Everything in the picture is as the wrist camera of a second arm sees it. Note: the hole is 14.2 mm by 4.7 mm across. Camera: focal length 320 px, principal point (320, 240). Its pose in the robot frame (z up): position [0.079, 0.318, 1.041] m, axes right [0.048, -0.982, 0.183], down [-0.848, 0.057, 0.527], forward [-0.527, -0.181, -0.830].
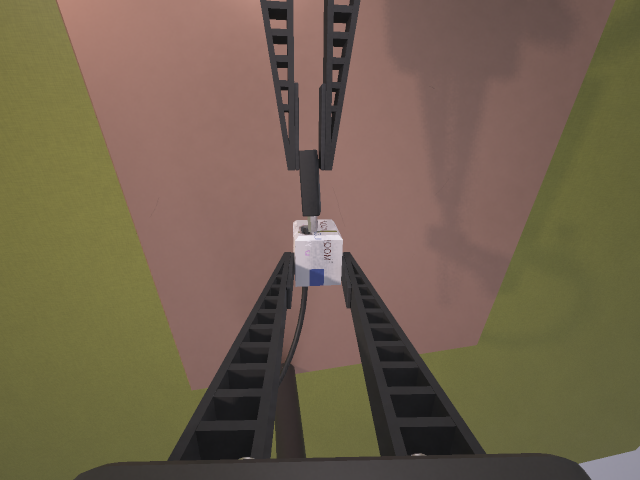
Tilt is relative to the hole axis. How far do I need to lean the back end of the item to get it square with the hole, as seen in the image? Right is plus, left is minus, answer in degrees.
4°

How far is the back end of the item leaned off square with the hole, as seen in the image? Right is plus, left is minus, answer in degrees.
-4°

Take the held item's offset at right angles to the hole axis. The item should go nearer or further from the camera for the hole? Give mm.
Further, 3 mm.

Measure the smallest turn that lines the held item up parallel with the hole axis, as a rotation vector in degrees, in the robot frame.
[0, -8, -2]

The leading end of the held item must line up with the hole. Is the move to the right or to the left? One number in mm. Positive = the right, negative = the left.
-4

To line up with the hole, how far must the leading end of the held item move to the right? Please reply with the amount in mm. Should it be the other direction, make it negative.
-4

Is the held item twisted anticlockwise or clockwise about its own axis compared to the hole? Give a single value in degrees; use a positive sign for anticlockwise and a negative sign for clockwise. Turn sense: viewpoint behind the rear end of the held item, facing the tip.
-10

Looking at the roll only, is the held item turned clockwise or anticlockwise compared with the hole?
clockwise

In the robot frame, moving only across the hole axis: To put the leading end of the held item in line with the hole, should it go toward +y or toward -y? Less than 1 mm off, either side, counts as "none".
+y

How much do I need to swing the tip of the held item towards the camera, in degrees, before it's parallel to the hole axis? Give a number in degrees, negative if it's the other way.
-8

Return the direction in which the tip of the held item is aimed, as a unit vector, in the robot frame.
[-0.95, -0.04, 0.32]

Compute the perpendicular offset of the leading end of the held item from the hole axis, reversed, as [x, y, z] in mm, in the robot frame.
[-0.6, 4.0, -3.5]

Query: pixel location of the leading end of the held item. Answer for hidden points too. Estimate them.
(313, 230)

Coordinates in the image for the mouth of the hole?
(305, 229)

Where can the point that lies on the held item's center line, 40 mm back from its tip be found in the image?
(308, 155)

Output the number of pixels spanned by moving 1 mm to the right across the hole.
1.8

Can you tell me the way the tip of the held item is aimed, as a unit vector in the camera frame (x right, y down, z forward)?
[0.06, 0.97, 0.24]

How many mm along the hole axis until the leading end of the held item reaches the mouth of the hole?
1 mm

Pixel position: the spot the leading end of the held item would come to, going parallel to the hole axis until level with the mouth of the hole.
(313, 231)

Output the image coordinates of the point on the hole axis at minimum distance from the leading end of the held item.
(305, 228)

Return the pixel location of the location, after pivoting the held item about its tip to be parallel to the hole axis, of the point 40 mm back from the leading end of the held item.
(313, 155)
